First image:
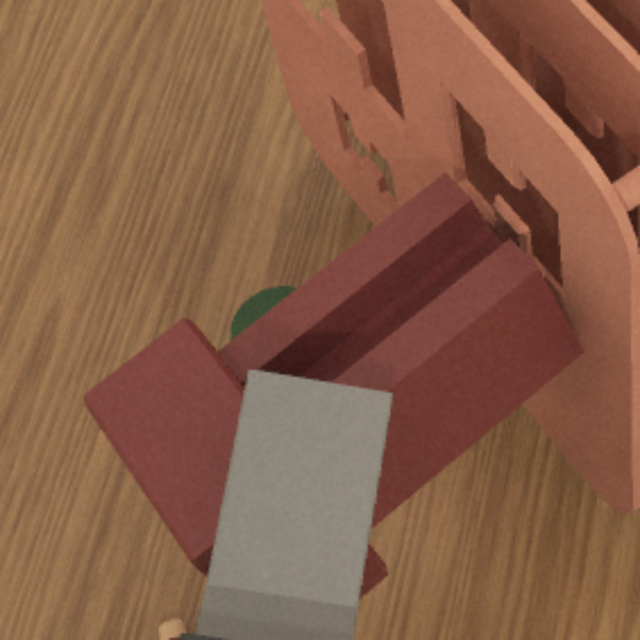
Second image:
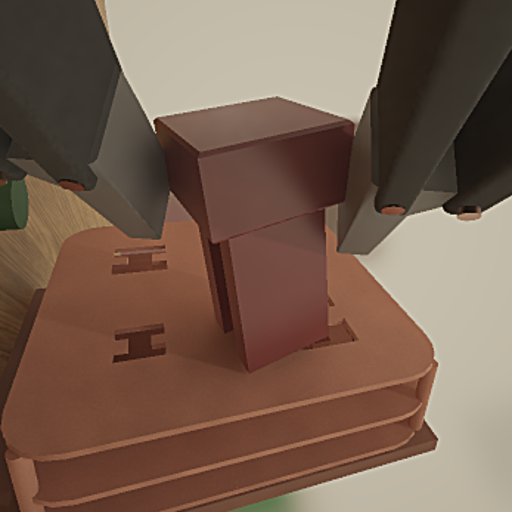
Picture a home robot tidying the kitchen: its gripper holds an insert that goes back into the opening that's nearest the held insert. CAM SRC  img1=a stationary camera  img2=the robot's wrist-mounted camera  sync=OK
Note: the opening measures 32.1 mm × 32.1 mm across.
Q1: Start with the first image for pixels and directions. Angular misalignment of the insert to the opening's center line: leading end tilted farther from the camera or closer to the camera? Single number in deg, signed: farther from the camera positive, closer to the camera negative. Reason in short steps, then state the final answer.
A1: If it were straight, the insert would be seen about 75° from end-on
It's seen about 83° from end-on
Its rear end leans 83 - 75 = 8° farther from the camera, so its leading end points closer to the camera
Answer: -8
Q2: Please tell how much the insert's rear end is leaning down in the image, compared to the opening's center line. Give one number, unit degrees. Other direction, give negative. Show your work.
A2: Leading end at [515, 262]
50 mm back along its center line: [295, 440]
If it were straight, that would be at [283, 420]
The difference has a component of 24.5 px down in the image
At about 5.74 px/mm, that's 24.5 / 5.74 = 4.3 mm
Its rear end leans asin(4.3 / 50) = 5° that way, so its leading end points up in the image
Answer: 5
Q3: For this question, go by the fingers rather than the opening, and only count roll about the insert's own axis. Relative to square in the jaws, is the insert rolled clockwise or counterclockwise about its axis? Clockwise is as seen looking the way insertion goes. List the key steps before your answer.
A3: Across its leading end, its midline runs from [470, 216] to [562, 311]
Square in the fingers, that would run from [464, 200] to [567, 325]
So it's rolled about 31° counterclockwise
Answer: counterclockwise
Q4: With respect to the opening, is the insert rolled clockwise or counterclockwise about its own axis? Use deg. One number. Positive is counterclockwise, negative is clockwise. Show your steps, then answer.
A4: Across its leading end, its midline runs from [470, 216] to [562, 311]
Matched to the opening, that would run from [466, 208] to [565, 318]
So it's rolled about 11° counterclockwise
Answer: 11
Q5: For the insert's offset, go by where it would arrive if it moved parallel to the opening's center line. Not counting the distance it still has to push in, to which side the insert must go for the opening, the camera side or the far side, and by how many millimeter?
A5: To the camera side, 8.7 mm.
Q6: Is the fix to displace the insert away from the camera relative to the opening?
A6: No
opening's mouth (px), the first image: [503, 196]
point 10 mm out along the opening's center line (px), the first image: [457, 227]
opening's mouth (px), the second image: [298, 317]
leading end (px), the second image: [270, 327]
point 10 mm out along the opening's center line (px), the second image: [300, 295]
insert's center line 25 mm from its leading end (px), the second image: [263, 268]
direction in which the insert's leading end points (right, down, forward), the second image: [0.06, 0.89, 0.45]
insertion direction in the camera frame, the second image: [-0.08, 0.92, 0.39]
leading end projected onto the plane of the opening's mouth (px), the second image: [269, 333]
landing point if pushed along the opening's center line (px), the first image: [526, 254]
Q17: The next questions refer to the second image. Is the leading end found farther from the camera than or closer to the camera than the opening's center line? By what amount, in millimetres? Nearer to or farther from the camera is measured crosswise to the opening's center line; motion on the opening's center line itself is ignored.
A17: 10.0 mm closer
